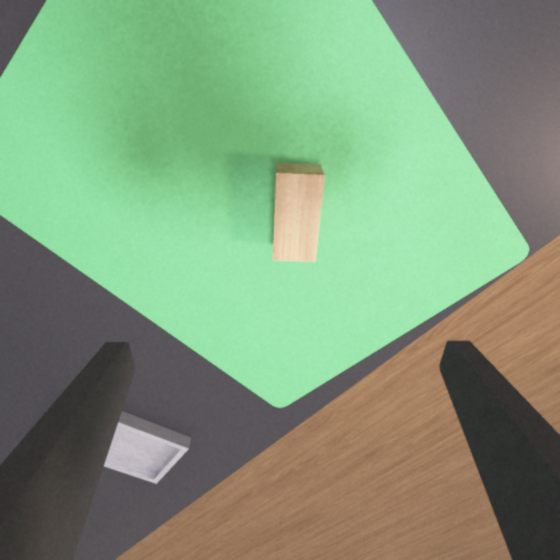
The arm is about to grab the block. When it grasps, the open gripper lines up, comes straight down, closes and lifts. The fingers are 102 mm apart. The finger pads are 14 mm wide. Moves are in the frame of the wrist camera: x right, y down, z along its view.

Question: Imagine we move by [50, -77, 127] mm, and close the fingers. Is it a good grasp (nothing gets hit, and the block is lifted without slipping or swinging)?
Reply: No.
